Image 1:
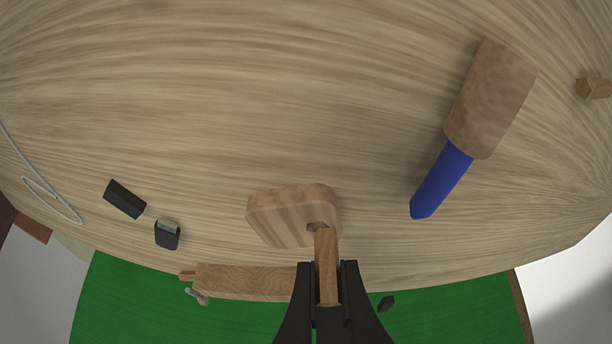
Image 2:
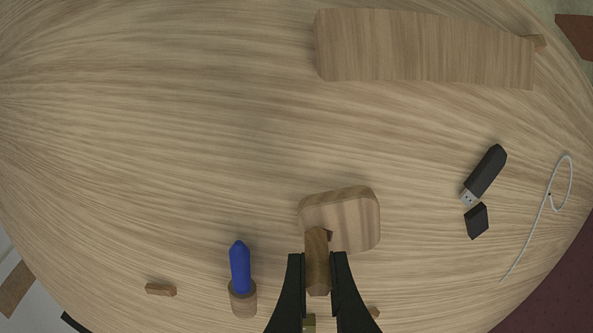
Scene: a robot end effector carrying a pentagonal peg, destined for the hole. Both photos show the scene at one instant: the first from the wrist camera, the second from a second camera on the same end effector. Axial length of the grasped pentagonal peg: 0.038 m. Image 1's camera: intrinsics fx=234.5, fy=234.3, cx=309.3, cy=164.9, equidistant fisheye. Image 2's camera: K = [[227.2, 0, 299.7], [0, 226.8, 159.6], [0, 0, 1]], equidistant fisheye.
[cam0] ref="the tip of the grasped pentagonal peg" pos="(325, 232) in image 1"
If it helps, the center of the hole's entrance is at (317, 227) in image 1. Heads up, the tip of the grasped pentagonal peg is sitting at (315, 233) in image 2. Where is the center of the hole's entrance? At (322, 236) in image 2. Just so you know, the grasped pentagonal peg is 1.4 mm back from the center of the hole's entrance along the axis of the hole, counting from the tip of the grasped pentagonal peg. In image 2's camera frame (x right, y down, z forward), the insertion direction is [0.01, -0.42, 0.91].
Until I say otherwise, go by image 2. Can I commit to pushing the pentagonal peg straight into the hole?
Not yet. Twist the pentagonal peg 10.5° counterclockwise, as seen from its tail end. Move the pentagonal peg 4.0 mm right and 3.6 mm farther from the camera. Then slide it straight in.
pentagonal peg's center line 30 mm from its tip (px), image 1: (328, 288)
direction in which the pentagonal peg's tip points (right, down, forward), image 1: [-0.01, -0.70, 0.71]
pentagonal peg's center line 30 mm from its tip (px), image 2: (318, 276)
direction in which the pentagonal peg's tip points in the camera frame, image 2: [0.01, -0.42, 0.91]
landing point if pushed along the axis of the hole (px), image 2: (315, 232)
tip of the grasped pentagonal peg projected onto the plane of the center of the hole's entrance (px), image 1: (325, 230)
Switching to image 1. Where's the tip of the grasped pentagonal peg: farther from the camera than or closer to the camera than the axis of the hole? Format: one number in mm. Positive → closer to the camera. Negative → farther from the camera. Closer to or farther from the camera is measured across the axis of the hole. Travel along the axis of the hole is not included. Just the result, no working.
-3.4
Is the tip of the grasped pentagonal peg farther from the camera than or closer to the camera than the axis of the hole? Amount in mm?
farther, 3.4 mm
